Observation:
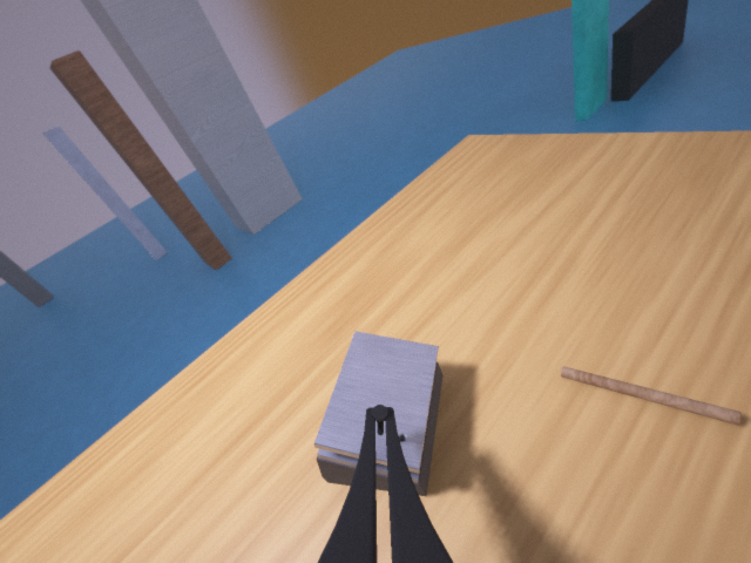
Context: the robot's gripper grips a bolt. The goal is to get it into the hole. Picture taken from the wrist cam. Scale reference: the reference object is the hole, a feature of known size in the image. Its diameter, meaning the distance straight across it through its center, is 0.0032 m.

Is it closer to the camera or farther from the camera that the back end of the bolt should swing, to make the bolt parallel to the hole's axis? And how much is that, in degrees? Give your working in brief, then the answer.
If it were straight, the bolt would be seen about 24° from end-on
It's seen about 24° from end-on
Its back end leans 24 - 24 = 0°
Final answer: 0°
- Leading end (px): (380, 432)
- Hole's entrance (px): (402, 437)
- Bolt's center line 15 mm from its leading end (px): (380, 417)
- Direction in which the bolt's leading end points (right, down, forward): [0.02, 0.72, 0.69]
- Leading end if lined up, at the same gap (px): (402, 431)
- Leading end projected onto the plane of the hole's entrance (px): (380, 438)
